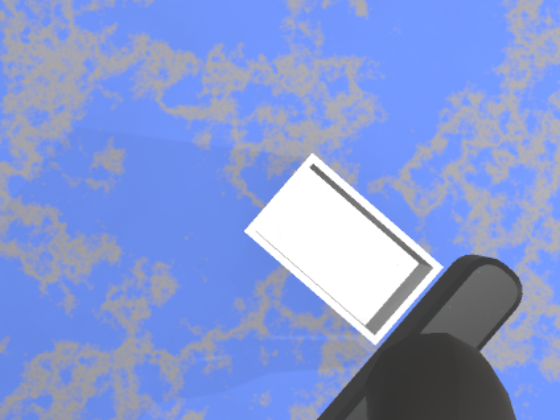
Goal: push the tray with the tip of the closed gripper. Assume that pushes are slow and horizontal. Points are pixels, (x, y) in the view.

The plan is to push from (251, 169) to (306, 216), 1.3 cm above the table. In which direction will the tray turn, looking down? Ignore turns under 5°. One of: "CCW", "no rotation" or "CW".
no rotation
